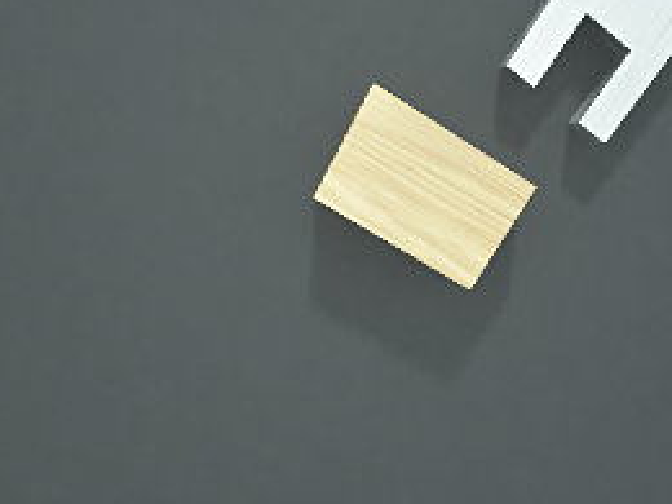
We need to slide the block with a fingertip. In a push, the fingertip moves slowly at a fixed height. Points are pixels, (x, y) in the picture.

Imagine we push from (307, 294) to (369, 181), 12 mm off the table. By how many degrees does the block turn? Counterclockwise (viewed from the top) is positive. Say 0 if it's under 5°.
-37
